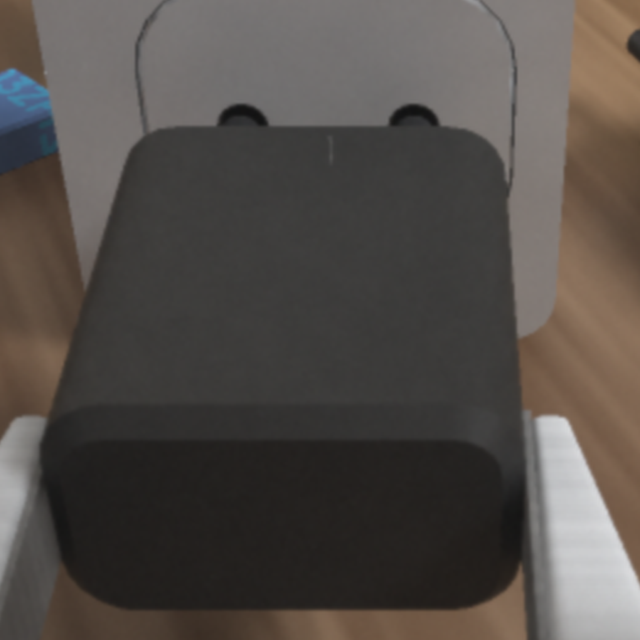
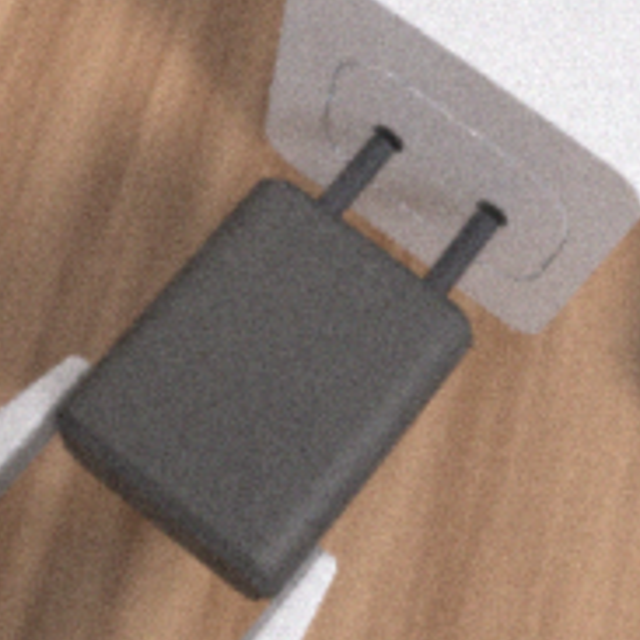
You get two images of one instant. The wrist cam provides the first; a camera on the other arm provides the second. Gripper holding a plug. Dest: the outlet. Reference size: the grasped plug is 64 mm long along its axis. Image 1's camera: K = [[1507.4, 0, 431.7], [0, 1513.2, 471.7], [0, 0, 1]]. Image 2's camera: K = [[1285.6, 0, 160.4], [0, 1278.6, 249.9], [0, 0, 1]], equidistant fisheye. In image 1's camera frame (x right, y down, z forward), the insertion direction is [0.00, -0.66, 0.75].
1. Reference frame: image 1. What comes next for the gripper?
It's lined up and straight, so guide it straight in.
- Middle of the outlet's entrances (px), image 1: (328, 127)
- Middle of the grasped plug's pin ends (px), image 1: (327, 131)
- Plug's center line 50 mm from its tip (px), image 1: (297, 418)
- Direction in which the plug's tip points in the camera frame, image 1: [0.00, -0.66, 0.75]
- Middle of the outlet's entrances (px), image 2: (439, 175)
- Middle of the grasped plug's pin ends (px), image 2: (435, 181)
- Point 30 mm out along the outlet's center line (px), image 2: (318, 324)
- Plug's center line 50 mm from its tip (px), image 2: (222, 440)
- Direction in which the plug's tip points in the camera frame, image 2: [0.64, -0.72, 0.29]
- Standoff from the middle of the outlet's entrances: 1.4 mm
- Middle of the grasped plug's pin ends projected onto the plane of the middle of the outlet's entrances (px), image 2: (440, 174)
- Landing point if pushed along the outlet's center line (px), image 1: (328, 125)
